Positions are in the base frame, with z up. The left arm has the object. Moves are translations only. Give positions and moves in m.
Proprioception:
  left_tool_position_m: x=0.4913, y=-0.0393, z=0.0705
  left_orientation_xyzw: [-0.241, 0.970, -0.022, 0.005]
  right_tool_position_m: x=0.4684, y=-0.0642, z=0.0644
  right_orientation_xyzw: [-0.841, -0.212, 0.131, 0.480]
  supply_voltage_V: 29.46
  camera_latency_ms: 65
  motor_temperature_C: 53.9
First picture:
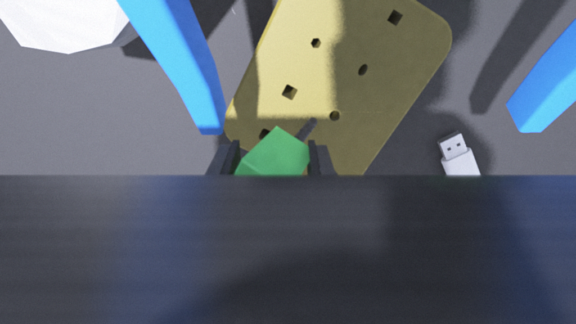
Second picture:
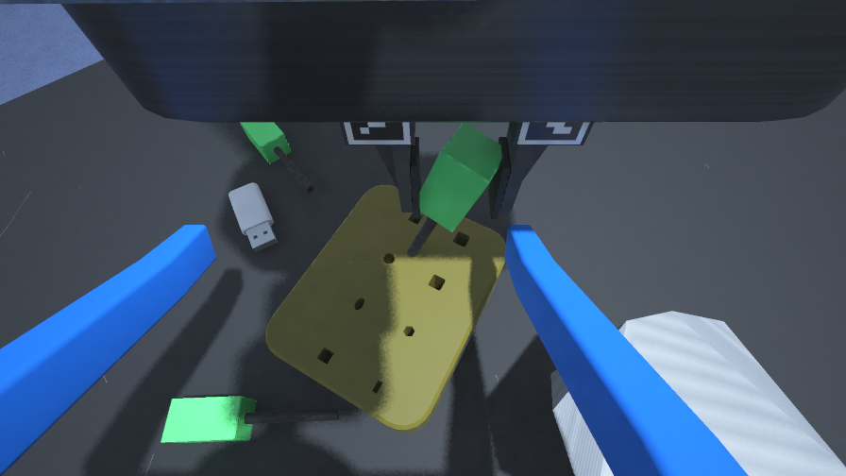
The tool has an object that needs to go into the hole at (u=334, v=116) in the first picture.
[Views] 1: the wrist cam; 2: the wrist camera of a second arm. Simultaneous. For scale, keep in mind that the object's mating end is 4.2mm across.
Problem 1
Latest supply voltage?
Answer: 29.46 V
